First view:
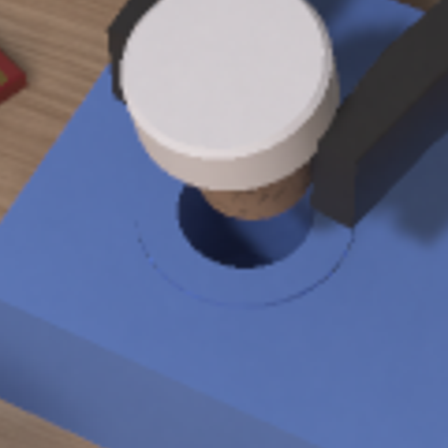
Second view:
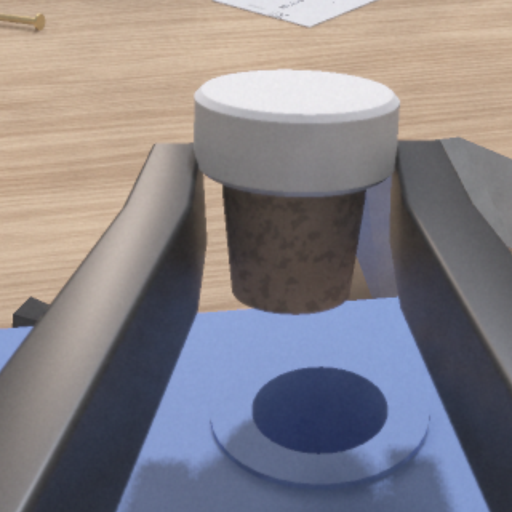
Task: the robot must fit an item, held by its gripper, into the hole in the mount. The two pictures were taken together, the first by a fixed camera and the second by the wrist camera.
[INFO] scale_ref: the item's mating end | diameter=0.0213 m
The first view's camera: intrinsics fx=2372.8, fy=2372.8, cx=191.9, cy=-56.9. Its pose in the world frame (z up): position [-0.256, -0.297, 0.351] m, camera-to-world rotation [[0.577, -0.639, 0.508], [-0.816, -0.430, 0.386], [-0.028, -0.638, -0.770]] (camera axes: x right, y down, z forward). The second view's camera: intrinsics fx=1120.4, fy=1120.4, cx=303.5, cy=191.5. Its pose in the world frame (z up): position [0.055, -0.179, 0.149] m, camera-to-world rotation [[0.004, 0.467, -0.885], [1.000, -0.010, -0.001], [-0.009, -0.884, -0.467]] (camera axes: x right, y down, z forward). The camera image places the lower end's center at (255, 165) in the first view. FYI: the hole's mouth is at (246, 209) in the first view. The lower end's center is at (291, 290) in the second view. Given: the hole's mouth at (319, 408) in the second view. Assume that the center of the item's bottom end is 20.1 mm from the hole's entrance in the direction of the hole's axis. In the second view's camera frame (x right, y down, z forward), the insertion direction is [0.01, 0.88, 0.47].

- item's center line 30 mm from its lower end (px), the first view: (226, 65)
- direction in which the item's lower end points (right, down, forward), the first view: [0.16, 0.54, 0.83]
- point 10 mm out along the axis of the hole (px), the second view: (319, 356)
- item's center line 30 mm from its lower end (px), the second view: (297, 99)
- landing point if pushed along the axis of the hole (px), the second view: (292, 394)
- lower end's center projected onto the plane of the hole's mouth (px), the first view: (256, 237)
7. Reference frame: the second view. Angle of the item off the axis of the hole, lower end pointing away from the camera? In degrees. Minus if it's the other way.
-10
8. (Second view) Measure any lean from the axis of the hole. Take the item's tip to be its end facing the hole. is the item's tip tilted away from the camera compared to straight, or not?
no
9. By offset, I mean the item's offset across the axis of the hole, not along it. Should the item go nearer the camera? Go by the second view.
Yes
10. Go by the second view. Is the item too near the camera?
No
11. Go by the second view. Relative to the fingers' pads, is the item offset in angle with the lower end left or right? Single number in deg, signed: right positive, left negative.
-3
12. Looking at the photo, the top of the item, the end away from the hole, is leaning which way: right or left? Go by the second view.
right
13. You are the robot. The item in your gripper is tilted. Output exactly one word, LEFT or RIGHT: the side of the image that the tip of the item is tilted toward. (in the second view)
LEFT
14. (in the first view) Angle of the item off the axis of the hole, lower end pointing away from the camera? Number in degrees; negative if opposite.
6
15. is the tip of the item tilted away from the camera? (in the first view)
yes
